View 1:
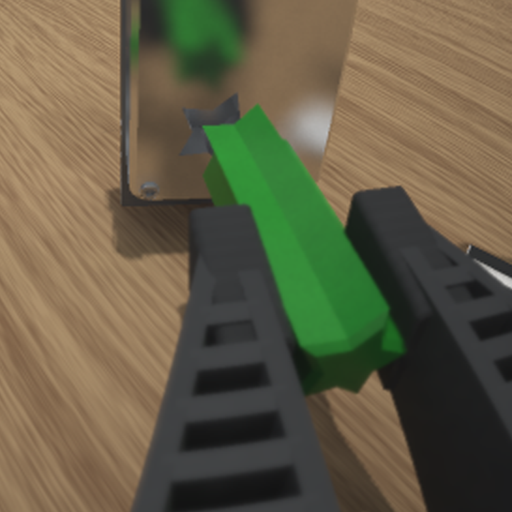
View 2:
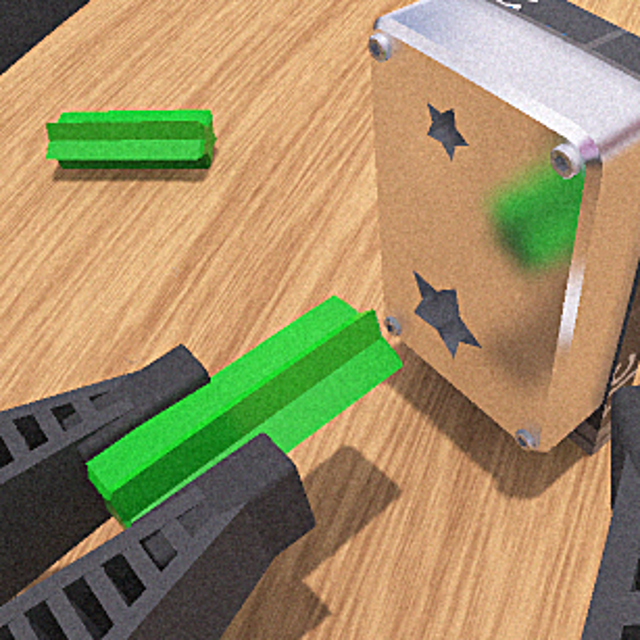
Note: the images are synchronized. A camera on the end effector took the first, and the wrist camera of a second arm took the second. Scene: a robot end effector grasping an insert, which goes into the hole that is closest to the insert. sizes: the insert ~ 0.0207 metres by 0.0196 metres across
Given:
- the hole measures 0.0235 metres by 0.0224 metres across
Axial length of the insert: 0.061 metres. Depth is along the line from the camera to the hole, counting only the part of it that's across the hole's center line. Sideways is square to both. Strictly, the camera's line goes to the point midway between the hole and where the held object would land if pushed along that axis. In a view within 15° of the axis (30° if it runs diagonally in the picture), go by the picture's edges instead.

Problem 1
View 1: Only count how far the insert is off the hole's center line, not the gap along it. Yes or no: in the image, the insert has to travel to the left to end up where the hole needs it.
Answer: Yes
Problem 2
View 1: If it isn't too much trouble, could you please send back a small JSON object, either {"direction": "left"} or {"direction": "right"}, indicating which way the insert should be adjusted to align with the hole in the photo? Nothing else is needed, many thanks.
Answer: {"direction": "left"}
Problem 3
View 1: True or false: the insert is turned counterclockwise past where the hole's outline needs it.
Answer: True
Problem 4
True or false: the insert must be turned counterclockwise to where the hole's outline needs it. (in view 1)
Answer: False
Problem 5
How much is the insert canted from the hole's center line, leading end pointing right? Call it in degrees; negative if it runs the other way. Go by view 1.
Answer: -4
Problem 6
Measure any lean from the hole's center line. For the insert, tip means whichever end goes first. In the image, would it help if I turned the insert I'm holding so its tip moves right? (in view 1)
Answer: Yes
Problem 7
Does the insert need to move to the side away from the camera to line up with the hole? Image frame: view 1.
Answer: Yes
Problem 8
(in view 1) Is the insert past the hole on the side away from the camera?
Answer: No
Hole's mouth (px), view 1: (218,131)
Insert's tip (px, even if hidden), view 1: (239,143)
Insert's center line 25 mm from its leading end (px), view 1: (276,212)
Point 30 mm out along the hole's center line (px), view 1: (244,205)
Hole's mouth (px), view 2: (442,315)
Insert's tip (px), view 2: (370,335)
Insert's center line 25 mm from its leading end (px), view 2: (273,404)
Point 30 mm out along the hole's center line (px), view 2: (335,390)
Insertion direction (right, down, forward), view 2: [0.70, -0.51, 0.50]
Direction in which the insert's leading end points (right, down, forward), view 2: [0.65, -0.50, 0.56]
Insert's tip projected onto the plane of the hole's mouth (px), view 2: (443,286)
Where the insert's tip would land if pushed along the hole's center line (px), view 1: (221,99)
